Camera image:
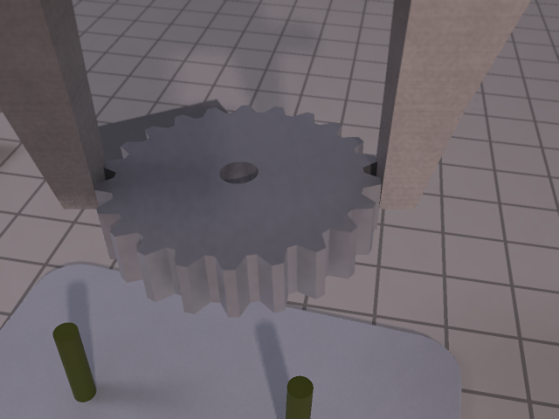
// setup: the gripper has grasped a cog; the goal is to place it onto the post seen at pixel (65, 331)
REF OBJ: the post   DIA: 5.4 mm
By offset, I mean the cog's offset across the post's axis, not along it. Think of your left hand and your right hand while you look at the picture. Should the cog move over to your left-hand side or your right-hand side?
It should move over to the left-hand side.

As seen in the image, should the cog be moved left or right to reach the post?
Left

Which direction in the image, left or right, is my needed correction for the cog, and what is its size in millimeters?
Left, 38 mm

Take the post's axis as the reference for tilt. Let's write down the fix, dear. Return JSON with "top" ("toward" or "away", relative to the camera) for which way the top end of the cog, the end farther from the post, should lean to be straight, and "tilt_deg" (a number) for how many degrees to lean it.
{"top": "toward", "tilt_deg": 3}

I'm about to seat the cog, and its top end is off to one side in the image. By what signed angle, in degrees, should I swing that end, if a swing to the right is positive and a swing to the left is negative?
2°

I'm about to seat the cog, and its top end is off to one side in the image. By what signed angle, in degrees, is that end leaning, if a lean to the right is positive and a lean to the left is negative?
-2°

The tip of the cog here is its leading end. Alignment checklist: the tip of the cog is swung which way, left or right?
right
